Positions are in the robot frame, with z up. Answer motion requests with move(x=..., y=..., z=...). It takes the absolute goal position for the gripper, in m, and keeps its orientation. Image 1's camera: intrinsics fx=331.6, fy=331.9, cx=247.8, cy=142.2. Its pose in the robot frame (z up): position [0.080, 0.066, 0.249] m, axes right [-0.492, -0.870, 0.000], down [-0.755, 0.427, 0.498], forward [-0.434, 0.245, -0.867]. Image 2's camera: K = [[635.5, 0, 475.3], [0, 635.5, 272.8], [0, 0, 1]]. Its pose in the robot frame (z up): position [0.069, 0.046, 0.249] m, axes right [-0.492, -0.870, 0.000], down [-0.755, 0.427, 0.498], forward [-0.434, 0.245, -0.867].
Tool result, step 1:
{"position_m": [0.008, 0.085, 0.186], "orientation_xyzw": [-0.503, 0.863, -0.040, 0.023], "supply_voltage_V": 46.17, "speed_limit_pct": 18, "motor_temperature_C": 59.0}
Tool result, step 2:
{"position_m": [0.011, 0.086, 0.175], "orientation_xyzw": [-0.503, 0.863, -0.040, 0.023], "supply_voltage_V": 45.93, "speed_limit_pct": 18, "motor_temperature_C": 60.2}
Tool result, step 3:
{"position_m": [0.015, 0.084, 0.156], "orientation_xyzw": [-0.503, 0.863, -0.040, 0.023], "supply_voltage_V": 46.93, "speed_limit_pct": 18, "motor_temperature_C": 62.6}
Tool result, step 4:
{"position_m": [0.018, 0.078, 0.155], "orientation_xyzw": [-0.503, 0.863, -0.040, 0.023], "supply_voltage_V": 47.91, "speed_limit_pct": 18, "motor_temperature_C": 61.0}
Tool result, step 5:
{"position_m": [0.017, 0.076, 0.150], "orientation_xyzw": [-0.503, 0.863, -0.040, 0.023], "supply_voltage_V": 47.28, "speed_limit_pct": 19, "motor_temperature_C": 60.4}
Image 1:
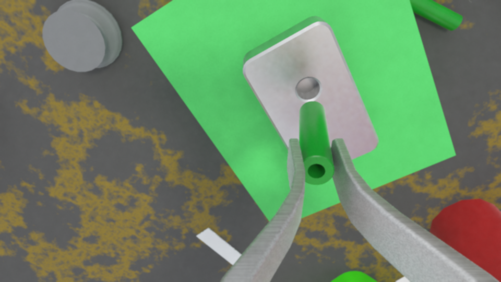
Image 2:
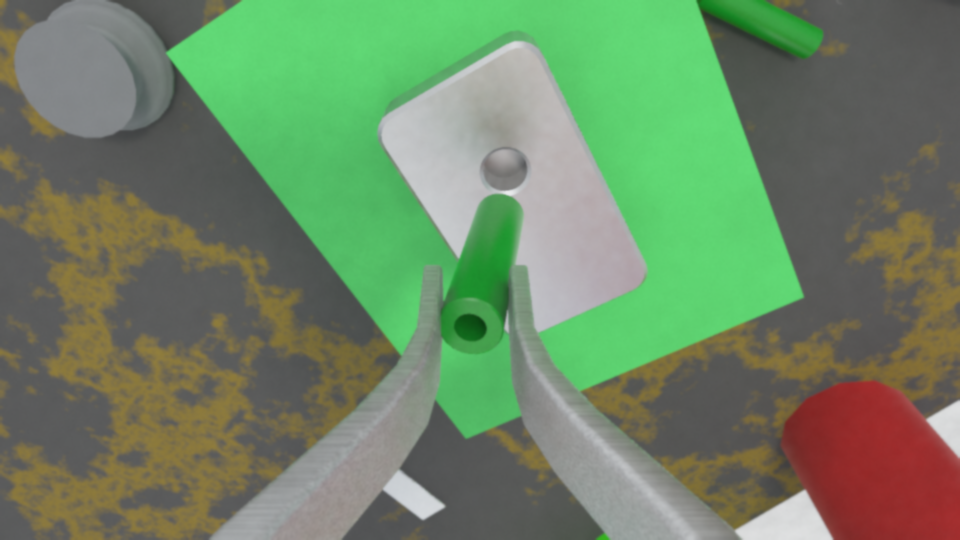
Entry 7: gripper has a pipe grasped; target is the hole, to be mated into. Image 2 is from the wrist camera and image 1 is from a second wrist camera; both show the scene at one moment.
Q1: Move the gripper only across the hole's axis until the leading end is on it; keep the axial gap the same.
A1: move(x=0.017, y=0.073, z=0.150)

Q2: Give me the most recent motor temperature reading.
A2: 60.4 C

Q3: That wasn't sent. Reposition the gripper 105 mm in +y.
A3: move(x=0.017, y=0.181, z=0.150)
